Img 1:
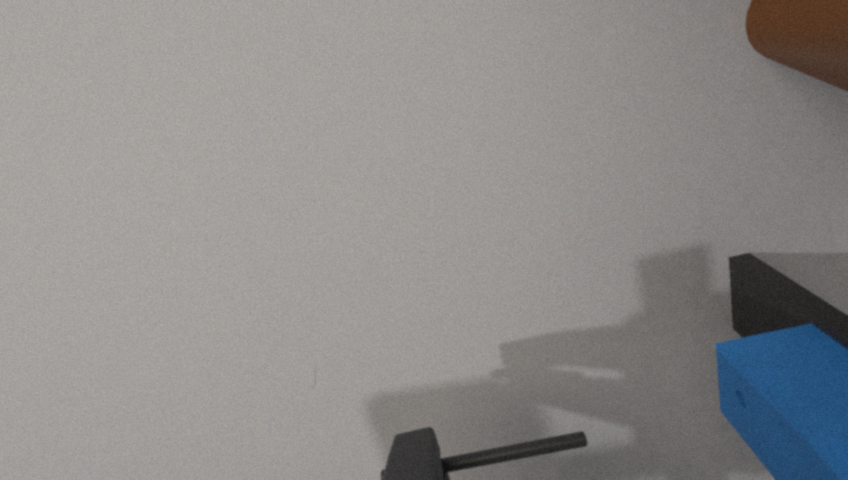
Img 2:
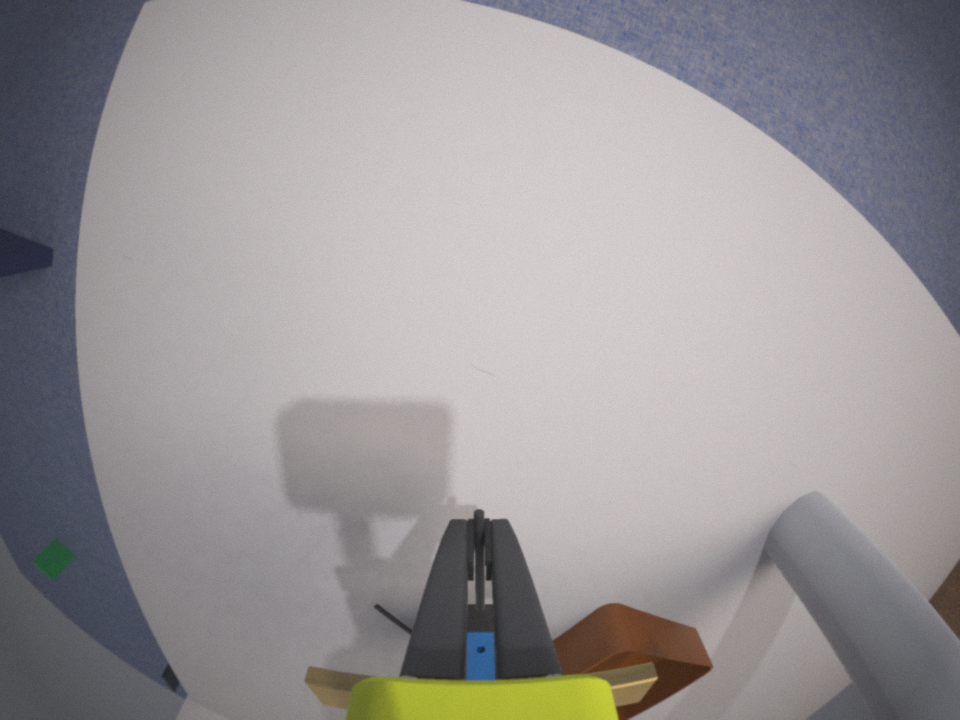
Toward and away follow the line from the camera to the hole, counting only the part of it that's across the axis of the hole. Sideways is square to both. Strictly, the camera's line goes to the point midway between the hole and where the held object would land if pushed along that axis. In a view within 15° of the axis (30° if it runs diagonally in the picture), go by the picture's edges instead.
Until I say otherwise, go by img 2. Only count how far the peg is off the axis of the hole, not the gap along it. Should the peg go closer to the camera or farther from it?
Farther

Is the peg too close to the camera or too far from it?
Too close
